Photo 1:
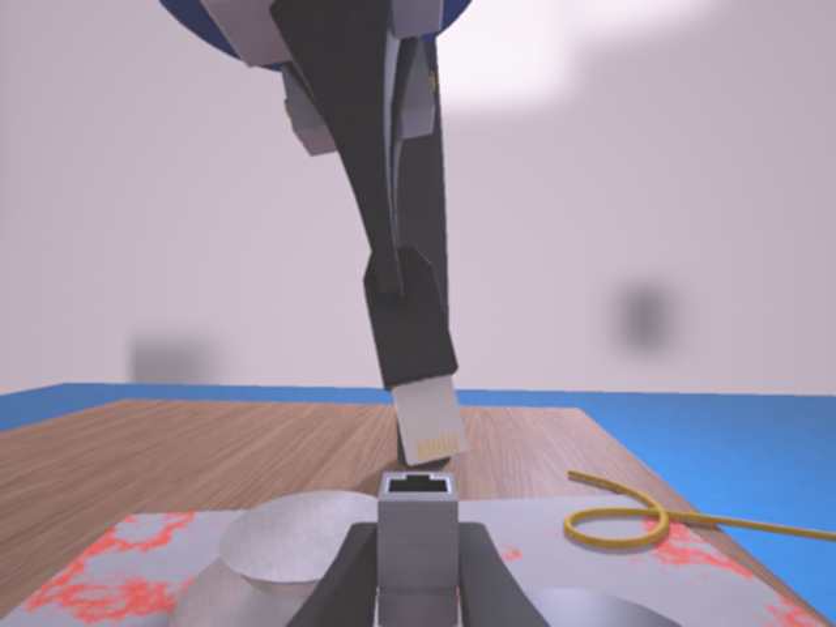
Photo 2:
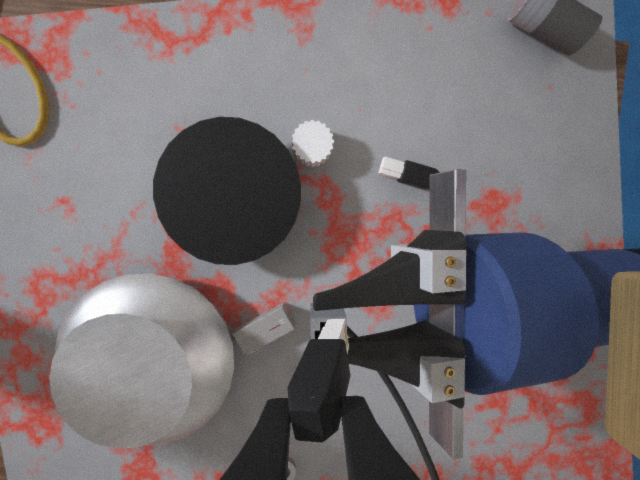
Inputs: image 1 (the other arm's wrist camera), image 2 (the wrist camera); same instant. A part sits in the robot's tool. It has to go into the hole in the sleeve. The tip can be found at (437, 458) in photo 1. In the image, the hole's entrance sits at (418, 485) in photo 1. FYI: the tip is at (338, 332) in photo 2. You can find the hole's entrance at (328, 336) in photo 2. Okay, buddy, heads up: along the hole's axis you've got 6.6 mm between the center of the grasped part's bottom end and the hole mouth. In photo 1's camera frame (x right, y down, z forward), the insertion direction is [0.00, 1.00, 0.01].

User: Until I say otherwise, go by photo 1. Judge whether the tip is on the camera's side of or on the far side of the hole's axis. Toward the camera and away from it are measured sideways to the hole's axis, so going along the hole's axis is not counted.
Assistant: Camera's side
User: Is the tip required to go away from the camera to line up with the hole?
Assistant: Yes
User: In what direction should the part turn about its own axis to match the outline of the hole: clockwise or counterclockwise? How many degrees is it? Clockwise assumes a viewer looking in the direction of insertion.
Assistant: 7° clockwise
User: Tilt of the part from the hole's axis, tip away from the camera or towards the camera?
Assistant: Towards
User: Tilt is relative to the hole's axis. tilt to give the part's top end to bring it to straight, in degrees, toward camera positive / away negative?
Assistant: +16°
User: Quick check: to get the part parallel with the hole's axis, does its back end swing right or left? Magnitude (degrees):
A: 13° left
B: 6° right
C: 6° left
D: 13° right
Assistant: D
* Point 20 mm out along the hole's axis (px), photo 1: (418, 386)
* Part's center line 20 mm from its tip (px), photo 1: (415, 358)
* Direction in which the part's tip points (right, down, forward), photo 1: [0.22, 0.94, -0.26]
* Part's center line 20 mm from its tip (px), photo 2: (326, 367)
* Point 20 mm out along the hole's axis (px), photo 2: (332, 358)
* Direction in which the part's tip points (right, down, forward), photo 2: [0.24, -0.29, 0.93]
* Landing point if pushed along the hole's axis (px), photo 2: (337, 326)
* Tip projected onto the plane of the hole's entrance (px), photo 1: (437, 492)
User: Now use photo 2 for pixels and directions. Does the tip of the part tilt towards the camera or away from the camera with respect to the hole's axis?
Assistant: Towards
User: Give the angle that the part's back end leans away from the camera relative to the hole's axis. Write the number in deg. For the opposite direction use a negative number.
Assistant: 11
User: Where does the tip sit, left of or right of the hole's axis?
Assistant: Right
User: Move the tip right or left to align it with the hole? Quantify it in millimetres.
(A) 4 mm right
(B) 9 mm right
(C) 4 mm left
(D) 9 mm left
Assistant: C
